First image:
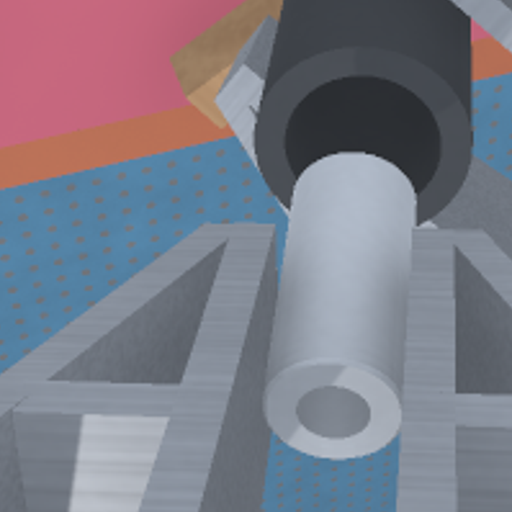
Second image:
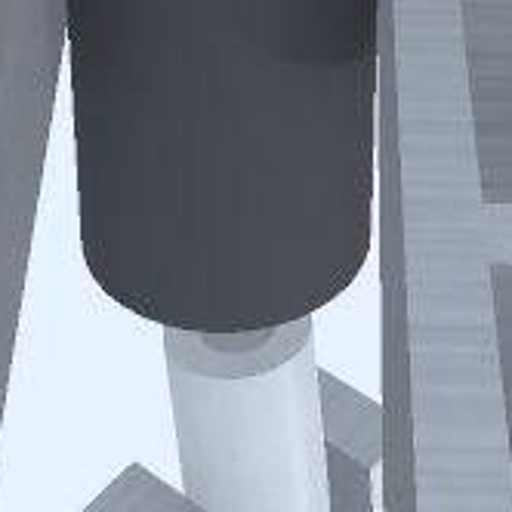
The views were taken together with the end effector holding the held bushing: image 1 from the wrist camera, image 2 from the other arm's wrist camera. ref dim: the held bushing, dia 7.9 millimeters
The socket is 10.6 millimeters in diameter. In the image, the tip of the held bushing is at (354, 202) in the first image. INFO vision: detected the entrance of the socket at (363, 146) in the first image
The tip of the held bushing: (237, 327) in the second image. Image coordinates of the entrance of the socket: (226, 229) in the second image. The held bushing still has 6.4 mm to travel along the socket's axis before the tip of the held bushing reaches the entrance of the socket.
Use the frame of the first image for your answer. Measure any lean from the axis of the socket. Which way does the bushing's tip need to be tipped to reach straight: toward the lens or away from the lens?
Away from the lens, by 6°.
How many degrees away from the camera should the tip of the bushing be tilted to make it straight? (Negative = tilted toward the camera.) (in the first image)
6°
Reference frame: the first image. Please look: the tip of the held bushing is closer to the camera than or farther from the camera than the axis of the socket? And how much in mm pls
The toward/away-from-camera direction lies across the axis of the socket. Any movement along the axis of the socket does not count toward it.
0.5 mm farther
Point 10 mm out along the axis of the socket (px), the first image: (354, 226)
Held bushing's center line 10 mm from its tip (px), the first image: (344, 306)
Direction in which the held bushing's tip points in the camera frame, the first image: [0.05, -0.64, 0.76]
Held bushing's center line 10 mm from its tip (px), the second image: (254, 473)
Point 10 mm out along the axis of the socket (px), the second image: (229, 376)
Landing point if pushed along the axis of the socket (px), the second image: (236, 231)
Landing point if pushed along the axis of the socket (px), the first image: (359, 152)
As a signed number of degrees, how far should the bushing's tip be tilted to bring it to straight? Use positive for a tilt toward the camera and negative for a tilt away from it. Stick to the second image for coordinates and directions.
+4°
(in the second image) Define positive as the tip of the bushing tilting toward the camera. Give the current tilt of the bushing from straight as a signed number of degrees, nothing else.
-4
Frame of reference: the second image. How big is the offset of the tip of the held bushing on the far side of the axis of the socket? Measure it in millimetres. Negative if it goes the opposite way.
-0.2
